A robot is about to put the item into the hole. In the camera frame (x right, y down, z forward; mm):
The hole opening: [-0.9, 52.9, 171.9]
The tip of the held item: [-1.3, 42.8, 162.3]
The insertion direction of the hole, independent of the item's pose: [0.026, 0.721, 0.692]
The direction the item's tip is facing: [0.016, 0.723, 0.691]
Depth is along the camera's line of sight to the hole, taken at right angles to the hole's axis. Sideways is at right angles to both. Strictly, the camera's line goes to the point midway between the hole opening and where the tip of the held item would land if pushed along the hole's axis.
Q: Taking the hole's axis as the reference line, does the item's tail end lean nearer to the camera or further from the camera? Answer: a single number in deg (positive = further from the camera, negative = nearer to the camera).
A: 0
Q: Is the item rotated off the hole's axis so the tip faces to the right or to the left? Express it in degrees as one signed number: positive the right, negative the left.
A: -1
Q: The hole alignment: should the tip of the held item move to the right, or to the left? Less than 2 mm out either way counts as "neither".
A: neither
